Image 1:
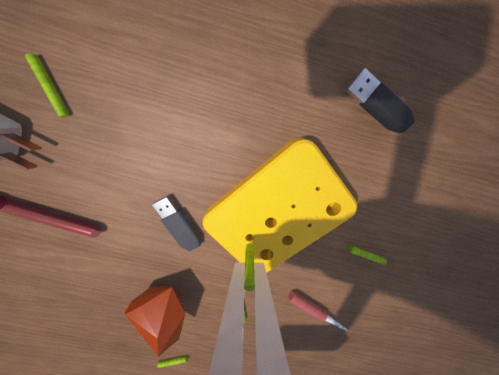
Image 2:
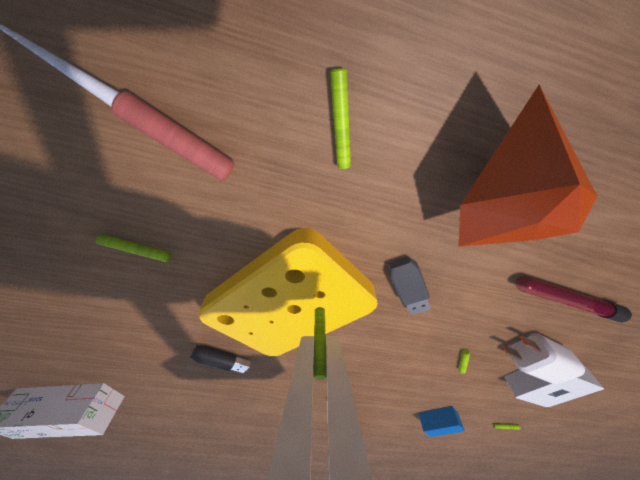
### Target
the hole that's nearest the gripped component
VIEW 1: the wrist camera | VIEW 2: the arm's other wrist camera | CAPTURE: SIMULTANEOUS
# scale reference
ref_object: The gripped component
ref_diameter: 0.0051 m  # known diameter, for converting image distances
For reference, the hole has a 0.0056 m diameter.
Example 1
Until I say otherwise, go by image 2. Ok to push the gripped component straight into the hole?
Yes. It's lined up and straight, so guide it straight in.
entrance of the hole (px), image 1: [249, 238]
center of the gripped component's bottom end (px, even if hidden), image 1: [249, 246]
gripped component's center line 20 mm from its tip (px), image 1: [249, 270]
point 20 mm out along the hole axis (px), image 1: [249, 259]
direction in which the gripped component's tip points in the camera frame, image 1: [0.00, -0.35, 0.94]
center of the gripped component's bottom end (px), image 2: [319, 309]
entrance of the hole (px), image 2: [319, 295]
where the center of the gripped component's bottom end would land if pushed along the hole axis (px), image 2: [319, 295]
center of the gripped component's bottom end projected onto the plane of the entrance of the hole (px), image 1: [249, 238]
